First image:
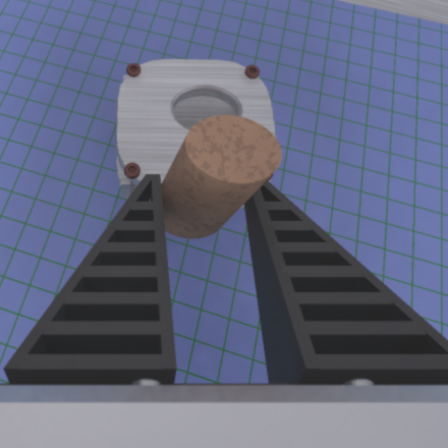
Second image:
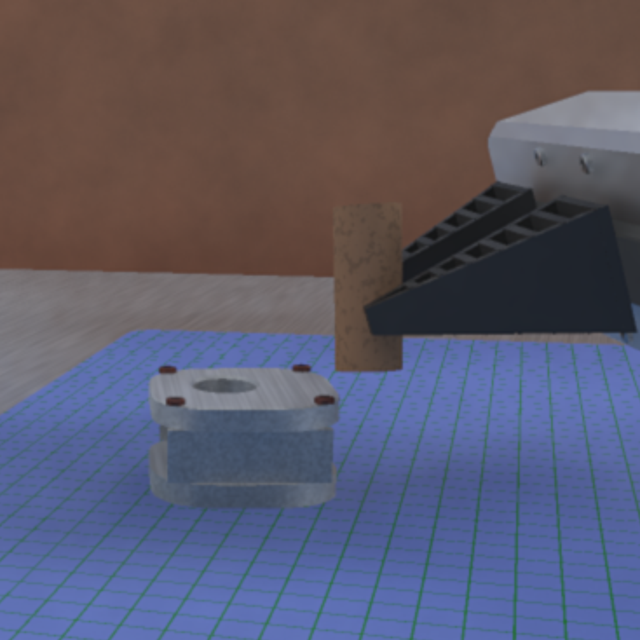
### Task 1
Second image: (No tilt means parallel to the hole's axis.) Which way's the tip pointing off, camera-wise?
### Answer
Toward the camera.

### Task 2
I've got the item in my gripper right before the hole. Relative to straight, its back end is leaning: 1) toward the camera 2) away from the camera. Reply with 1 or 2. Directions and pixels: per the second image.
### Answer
2

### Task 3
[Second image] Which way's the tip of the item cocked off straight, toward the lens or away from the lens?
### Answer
Toward

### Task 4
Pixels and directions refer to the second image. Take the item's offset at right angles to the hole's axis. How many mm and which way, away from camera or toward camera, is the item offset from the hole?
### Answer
2.7 mm toward the camera.

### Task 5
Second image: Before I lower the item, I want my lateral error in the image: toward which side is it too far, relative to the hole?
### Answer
The right.

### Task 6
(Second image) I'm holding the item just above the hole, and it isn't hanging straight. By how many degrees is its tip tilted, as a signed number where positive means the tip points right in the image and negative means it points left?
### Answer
3°

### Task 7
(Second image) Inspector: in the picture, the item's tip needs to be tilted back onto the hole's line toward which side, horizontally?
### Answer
Left

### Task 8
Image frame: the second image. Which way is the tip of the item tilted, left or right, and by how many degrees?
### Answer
Right, 3 degrees
